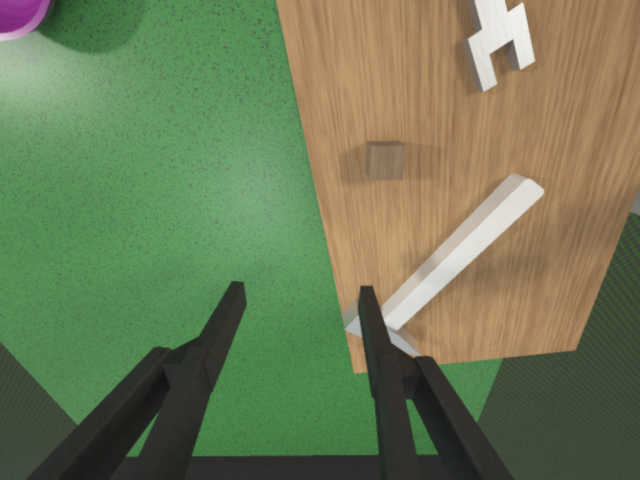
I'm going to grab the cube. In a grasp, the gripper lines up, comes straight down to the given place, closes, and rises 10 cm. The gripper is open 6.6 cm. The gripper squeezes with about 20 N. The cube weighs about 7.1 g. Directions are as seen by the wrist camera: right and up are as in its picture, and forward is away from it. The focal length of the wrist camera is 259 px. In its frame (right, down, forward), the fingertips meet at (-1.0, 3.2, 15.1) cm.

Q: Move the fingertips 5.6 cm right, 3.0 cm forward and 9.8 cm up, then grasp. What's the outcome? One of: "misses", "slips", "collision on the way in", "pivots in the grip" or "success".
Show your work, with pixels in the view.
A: Open fingertips: (338, 145) and (432, 148)
Their height above the table: 0.9 cm
Way in: clear.
The fingers overlap it by 1.4 cm from their tips.
Width at the pads: 2.2 cm
Once gripped, the pads press on it head-on.
Weight: about 7.1 g
Center of mass: (384, 160), 0.8 cm horizontally from the middle of where it's gripped
The pads can hold that.
Answer: success

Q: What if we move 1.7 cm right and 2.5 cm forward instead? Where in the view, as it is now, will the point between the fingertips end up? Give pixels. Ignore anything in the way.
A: (329, 287)

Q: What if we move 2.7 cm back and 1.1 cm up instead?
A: (298, 284)

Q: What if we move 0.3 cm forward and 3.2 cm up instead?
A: (302, 239)

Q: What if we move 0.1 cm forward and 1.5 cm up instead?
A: (302, 269)

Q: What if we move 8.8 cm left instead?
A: (150, 295)

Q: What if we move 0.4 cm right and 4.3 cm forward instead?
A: (310, 283)

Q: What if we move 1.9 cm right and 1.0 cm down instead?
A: (334, 312)

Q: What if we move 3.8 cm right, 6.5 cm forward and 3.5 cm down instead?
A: (352, 321)
